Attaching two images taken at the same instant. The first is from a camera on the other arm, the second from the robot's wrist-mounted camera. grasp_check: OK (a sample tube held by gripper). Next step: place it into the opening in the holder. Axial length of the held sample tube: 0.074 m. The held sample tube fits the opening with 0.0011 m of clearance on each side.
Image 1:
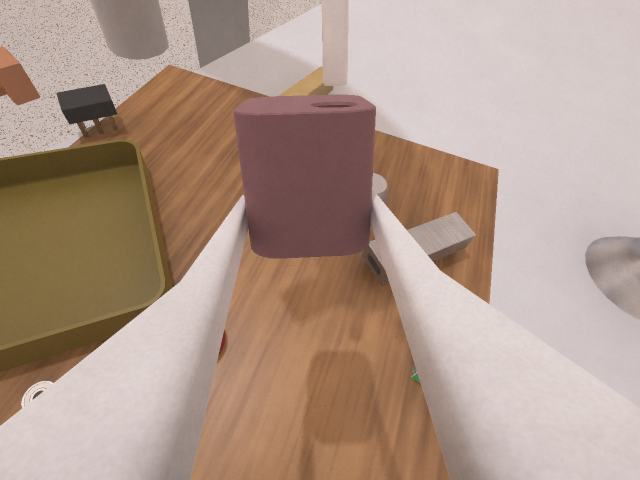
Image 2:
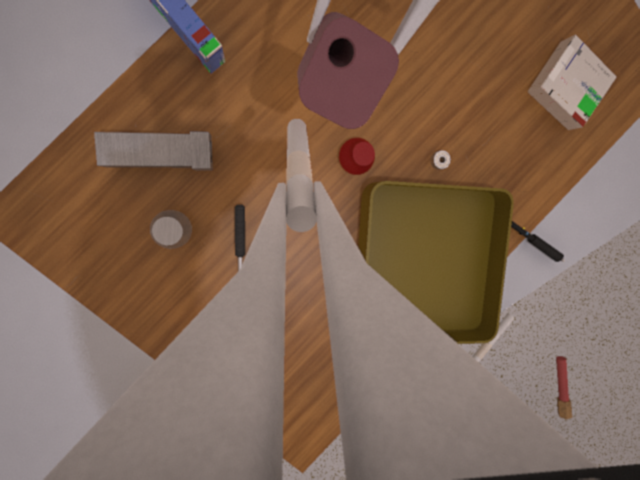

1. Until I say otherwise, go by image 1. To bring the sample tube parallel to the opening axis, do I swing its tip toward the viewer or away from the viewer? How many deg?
0°

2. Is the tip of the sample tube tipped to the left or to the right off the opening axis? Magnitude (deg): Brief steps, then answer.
Tip at [335, 85]
20 mm back along its center line: [335, 12]
If it were straight, that would be at [335, 12]
The difference has a component of 0.0 px to the right
At about 3.34 px/mm, that's 0.0 / 3.34 = 0.0 mm
Its back end leans asin(0.0 / 20) = 0° that way
=> 0°

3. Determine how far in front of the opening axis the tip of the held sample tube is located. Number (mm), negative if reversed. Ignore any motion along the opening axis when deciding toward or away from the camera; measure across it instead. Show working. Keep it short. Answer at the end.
Tip at [335, 85], opening at [333, 104]
Gap along the axis ≈ 2.0 mm
Pushed straight in, it lands at [335, 91]
Its miss has a component of 12.4 px away from the viewer
Scale that way ≈ 0.37 px/mm
Offset = 12.4 / 0.37 = 33.5 mm
=> -33.5

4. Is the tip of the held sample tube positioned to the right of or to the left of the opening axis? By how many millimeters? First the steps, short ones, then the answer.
Tip at [335, 85], opening at [333, 104]
Gap along the axis ≈ 2.0 mm
Pushed straight in, it lands at [335, 91]
Its miss has a component of 1.3 px to the right
Scale that way ≈ 3.49 px/mm
Offset = 1.3 / 3.49 = 0.4 mm
=> Right, 0.4 mm
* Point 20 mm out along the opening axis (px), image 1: [333, 6]
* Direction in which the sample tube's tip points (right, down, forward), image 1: [0.02, 0.88, 0.47]
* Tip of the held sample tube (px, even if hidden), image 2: [296, 127]
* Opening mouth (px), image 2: [341, 53]
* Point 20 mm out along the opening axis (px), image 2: [348, 61]
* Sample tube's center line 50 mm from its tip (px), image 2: [299, 178]
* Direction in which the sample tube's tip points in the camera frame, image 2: [-0.07, -0.58, 0.81]
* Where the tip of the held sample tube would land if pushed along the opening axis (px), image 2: [296, 125]
